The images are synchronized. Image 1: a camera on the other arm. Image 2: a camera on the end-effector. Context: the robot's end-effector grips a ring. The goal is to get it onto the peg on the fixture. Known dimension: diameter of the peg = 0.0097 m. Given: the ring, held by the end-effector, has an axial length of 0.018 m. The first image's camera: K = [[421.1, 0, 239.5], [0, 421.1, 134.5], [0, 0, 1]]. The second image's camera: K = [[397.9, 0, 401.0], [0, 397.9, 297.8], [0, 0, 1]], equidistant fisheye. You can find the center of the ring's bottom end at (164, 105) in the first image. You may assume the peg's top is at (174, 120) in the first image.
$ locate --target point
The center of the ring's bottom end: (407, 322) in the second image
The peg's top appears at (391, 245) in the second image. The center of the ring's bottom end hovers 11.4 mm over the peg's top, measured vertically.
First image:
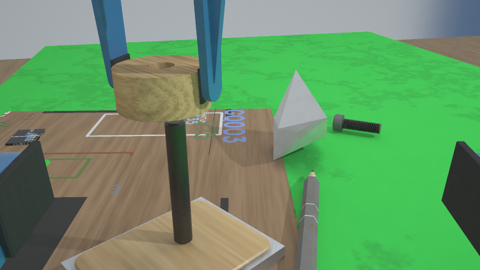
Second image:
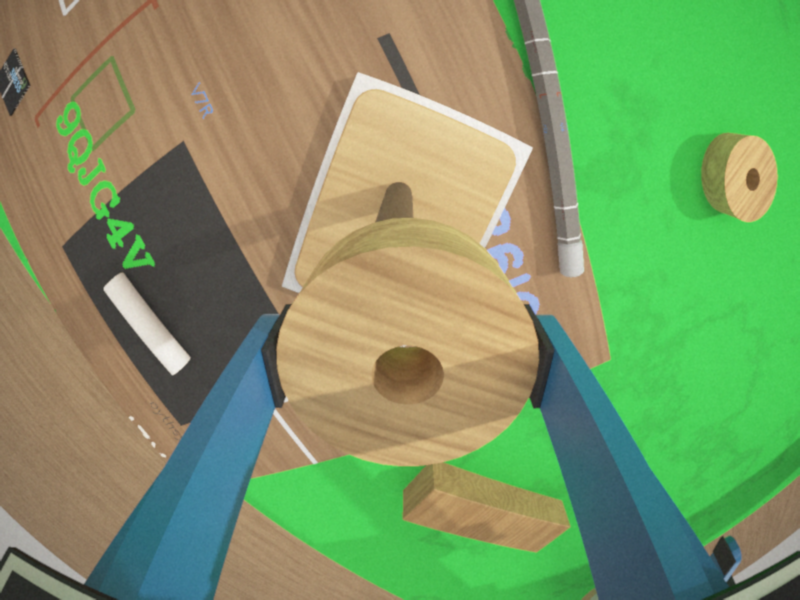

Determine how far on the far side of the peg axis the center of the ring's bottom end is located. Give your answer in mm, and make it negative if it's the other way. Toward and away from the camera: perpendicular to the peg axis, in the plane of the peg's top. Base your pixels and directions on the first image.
-11.5
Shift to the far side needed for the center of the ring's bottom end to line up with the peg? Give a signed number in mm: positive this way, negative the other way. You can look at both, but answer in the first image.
11.5
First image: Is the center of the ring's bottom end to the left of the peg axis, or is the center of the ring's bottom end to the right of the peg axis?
left
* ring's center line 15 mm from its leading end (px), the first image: (162, 71)
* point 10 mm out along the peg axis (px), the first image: (173, 100)
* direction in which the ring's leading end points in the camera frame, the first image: [0.01, 0.92, 0.39]
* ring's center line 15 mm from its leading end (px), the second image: (407, 366)
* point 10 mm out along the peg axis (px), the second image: (389, 261)
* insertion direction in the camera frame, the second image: [0.01, -0.41, 0.91]
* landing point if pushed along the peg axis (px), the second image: (407, 298)
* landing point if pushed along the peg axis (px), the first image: (166, 130)
